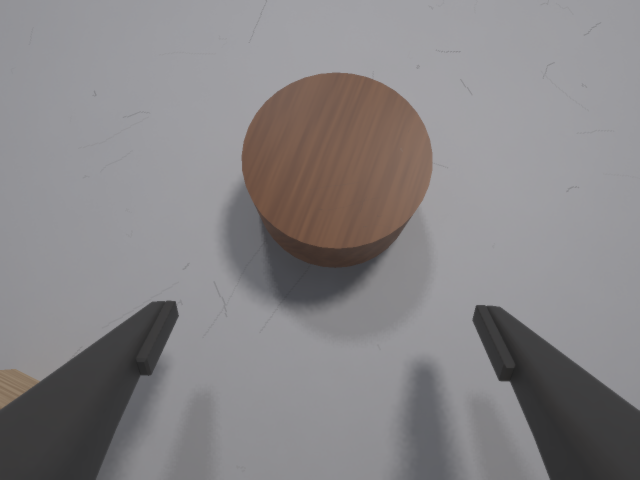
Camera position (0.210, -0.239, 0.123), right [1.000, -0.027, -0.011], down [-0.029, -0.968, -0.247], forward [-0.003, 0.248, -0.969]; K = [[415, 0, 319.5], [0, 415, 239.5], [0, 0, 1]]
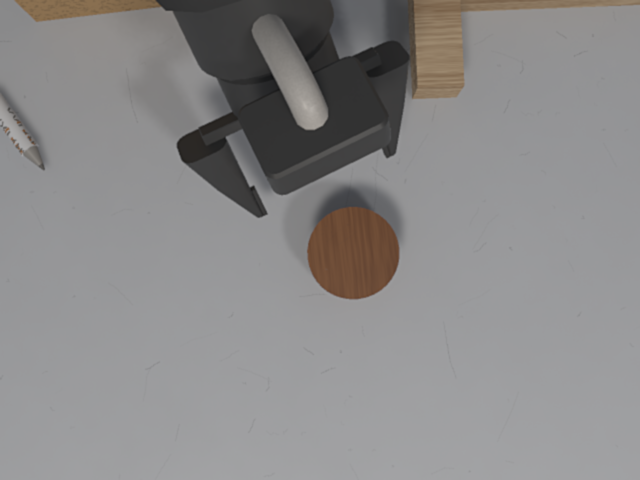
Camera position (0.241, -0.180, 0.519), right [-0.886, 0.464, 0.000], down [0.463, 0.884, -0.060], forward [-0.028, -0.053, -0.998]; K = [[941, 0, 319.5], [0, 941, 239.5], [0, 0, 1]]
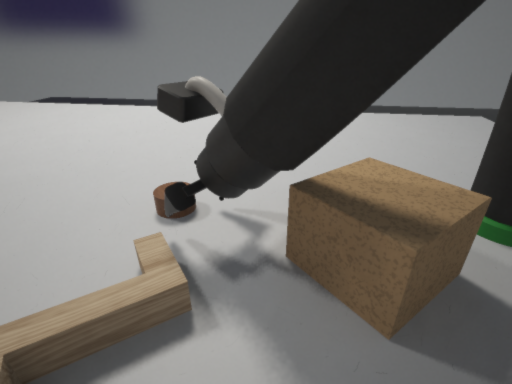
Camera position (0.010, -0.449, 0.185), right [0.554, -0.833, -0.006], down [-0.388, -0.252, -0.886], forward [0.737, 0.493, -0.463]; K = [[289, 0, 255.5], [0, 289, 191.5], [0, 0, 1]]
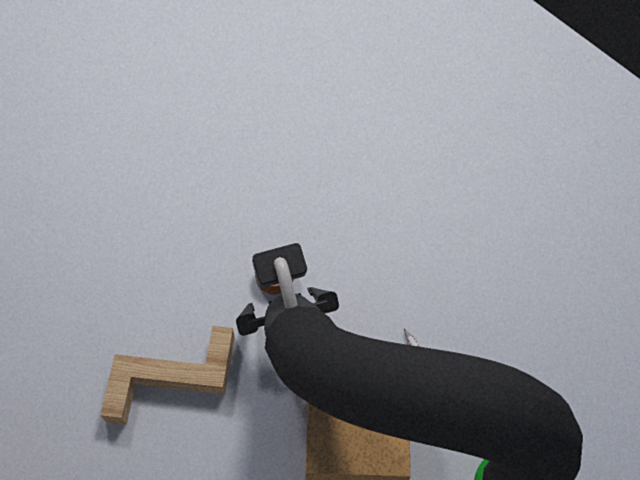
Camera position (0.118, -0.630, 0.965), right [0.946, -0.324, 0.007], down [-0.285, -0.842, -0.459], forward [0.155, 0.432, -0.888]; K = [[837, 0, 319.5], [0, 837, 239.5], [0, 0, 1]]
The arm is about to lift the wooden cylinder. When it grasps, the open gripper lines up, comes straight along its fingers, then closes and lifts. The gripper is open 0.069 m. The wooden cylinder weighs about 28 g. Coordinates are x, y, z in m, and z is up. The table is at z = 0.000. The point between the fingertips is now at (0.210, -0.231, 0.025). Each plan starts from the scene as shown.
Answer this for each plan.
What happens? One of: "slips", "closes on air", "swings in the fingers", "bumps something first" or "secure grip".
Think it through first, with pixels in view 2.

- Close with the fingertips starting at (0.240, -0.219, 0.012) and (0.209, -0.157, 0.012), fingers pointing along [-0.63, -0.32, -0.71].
Open fingertips: (287, 232) and (391, 307)
Their height above the table: 0.012 m
Way in: clear.
The fingers overlap it by 0.019 m from their tips.
Width at the pads: 0.043 m
Once gripped, the pads press on it about 25° from head-on.
Weight: about 28 g
Center of mass: (352, 254)
The pads can hold that.
Answer: secure grip

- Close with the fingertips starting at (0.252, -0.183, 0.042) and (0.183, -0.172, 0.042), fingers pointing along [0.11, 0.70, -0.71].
Open fingertips: (298, 301) and (427, 257)
Their height above the table: 0.042 m
Way in: clear.
Between the pads: nothing. They close 0.020 m to the side of it.
Answer: closes on air

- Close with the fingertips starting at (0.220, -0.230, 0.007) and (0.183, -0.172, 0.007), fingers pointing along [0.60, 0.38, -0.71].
Open fingertips: (311, 197) and (421, 260)
Their height above the table: 0.007 m
Way in: clear.
The fingers overlap it by 0.014 m from their tips.
They meet a corner or a slope.
That's too steep for friction to hold.
Answer: slips

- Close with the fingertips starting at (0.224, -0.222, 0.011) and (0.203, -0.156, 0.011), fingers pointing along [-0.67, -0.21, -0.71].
Open fingertips: (311, 213) and (402, 303)
Their height above the table: 0.011 m
Way in: clear.
The fingers overlap it by 0.023 m from their tips.
Width at the pads: 0.048 m
Once gripped, the pads press on it head-on.
Weight: about 28 g
Center of mass: (352, 254)
The pads can hold that.
Answer: secure grip

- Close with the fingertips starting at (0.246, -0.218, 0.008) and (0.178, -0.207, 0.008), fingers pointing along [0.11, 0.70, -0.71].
Open fingertips: (279, 239) and (399, 198)
Their height above the table: 0.008 m
Way in: clear.
The fingers overlap it by 0.007 m from their tips.
They meet a corner or a slope.
That's too steep for friction to hold.
Answer: slips
